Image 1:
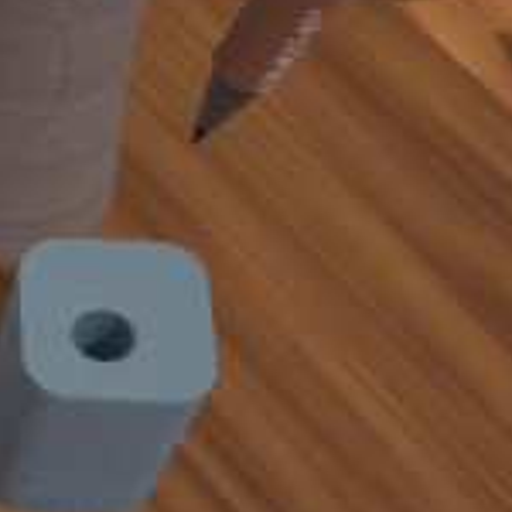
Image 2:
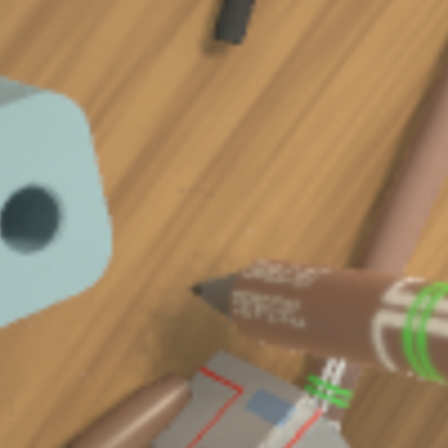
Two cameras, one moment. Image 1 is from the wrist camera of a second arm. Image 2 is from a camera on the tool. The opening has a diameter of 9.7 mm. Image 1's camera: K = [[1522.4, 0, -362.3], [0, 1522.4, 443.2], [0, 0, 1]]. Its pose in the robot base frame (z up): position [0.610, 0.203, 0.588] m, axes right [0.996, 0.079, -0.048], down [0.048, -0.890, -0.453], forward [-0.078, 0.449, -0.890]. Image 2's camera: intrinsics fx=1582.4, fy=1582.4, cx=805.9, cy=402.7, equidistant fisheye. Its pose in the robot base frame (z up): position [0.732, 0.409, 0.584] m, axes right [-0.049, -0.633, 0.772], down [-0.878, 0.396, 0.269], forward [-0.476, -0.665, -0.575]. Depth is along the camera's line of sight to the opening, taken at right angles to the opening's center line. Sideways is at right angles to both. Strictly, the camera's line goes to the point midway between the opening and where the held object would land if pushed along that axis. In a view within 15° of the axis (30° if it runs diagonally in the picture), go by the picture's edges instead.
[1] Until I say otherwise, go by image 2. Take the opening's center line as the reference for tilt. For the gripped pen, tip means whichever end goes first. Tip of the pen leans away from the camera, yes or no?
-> Yes

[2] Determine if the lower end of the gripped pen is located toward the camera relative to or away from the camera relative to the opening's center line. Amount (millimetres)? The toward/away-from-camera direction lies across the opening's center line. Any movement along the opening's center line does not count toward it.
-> Toward, 0.7 mm

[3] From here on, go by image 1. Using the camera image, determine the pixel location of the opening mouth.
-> [103, 332]

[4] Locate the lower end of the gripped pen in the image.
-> [194, 140]

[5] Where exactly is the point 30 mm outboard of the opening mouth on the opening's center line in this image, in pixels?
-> [151, 222]

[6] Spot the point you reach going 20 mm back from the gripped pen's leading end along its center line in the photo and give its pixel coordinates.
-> [264, 40]

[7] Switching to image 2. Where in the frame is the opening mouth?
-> [31, 221]

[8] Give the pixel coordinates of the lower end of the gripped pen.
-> [194, 288]

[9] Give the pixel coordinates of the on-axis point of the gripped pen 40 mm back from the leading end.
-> [396, 323]

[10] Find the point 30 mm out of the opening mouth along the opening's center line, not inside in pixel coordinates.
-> [125, 264]

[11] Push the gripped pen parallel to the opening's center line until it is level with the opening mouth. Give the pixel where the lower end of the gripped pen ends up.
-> [29, 214]

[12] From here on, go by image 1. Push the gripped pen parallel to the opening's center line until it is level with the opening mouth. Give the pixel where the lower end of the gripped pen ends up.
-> [110, 332]

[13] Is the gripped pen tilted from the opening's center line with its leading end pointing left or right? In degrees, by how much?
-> Left, 8°

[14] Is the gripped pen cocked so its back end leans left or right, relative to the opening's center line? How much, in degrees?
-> Right, 8°
